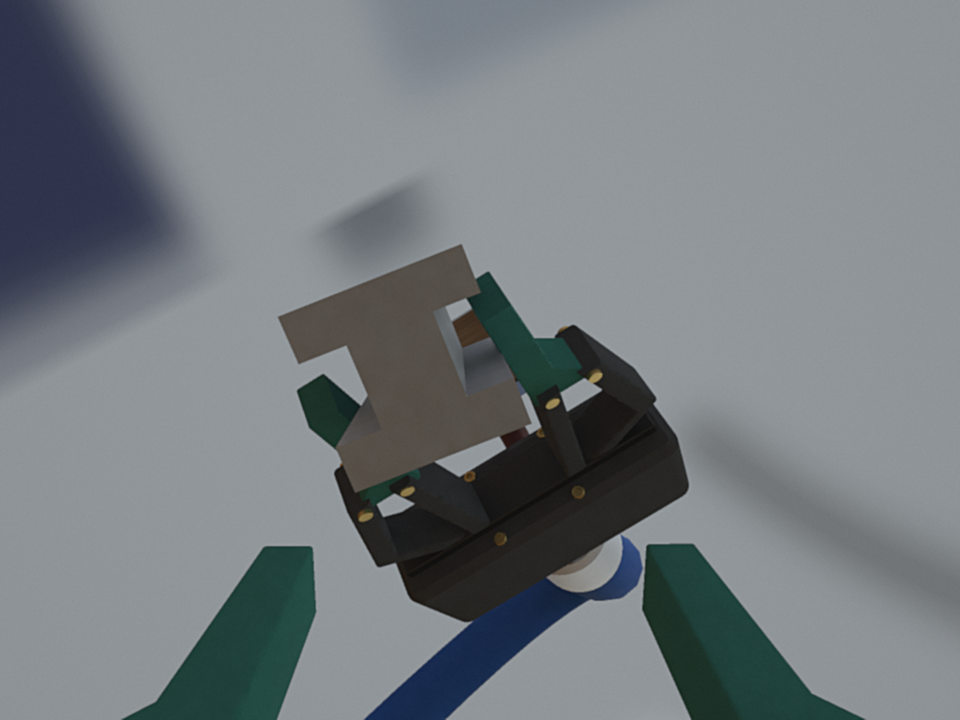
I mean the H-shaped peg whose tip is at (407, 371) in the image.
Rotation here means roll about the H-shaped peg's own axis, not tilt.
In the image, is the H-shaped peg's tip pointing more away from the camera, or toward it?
Toward

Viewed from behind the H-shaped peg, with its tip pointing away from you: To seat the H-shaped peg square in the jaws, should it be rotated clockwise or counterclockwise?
Clockwise

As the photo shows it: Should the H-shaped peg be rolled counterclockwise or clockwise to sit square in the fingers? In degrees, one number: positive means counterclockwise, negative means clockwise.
+10

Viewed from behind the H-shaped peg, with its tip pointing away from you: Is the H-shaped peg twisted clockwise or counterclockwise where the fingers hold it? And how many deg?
Counterclockwise, 10°

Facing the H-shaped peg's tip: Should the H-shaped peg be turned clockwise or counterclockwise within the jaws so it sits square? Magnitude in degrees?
Counterclockwise, 10°
